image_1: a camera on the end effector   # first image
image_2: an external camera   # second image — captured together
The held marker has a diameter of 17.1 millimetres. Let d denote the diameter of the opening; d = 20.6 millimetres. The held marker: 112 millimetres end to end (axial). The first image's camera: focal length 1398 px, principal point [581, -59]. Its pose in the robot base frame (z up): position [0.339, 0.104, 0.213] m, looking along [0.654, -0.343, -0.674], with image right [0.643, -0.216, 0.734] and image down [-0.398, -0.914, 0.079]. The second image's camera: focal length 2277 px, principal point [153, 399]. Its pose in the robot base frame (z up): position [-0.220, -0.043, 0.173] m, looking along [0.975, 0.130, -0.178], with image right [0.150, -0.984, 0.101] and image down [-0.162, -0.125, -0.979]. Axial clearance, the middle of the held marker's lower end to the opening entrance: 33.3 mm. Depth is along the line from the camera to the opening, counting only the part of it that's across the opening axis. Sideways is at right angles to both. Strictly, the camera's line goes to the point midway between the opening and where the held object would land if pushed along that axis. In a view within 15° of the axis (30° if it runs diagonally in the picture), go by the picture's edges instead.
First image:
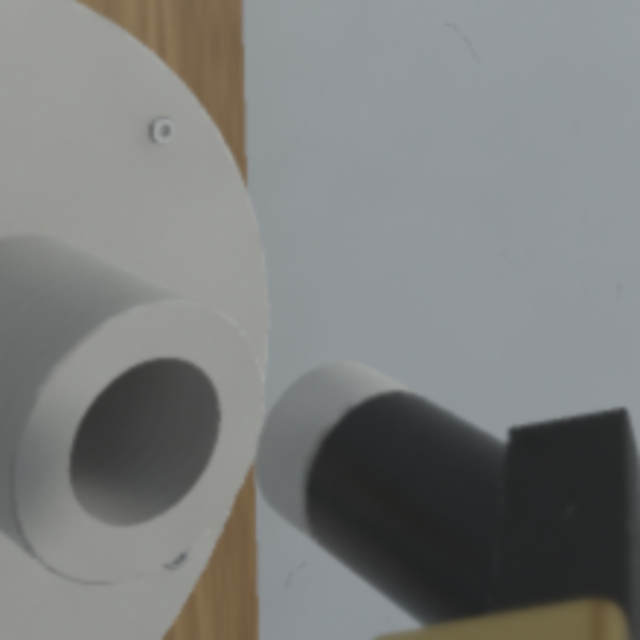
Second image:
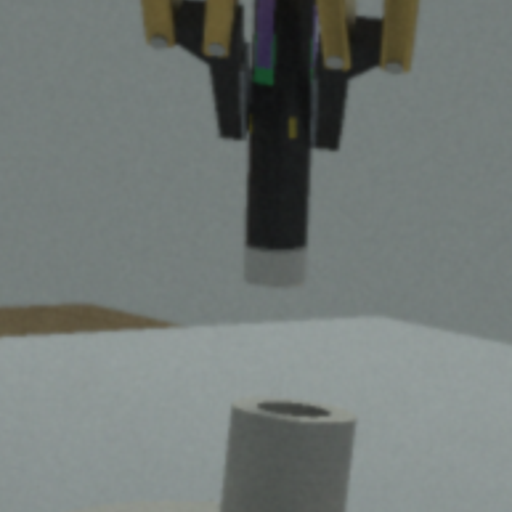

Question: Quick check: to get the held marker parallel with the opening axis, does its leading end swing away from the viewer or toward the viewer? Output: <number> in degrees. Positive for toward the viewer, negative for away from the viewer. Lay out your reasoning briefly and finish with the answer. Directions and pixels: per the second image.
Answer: If it were straight, the held marker would be seen about 83° from end-on
It's seen about 77° from end-on
Its rear end leans 83 - 77 = 6° toward the viewer, so its leading end points away from the viewer
=> +6
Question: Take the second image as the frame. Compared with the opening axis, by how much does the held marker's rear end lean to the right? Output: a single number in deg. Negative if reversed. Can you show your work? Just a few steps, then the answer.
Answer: Leading end at [274, 282]
50 mm back along its center line: [282, 100]
If it were straight, that would be at [294, 99]
The difference has a component of 12.4 px to the left
At about 3.72 px/mm, that's 12.4 / 3.72 = 3.3 mm
Its rear end leans asin(3.3 / 50) = 4° that way, so its leading end points to the right
=> -4
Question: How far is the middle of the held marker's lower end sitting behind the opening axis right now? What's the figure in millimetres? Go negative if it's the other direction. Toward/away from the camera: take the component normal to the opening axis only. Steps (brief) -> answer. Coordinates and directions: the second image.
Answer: The second image: leading end at [274, 282], opening at [294, 409]
The first image: leading end at [323, 438], opening at [148, 441]
Let g be the gap along the axis, d the offset away from the second image's camera, and s the offset to the right in the second image
s ≈ -9.2 mm
In the second image it looks 33.8 mm out along the axis: 0.98 g + 0.18 d = 33.8
In the first image it looks -9.1 mm across the axis (down is positive): -0.92 d + 0.39 s = -9.1
Solving: g = 33.4 mm, d = 6.0 mm
=> +6.0
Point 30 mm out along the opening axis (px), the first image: [293, 529]
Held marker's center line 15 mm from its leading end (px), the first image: [401, 489]
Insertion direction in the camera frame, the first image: [-0.73, -0.08, 0.67]
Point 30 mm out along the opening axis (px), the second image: [306, 301]
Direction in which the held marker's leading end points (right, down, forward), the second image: [-0.03, 0.96, 0.27]
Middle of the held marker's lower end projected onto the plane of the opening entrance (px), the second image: [261, 401]
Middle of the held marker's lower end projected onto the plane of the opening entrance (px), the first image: [158, 352]
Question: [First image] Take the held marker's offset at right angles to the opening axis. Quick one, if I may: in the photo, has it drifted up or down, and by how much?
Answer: Up, 9.3 mm
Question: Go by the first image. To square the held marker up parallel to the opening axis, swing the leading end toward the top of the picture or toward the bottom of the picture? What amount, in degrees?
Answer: 4° down
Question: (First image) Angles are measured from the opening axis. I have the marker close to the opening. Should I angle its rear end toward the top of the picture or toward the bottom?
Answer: Top
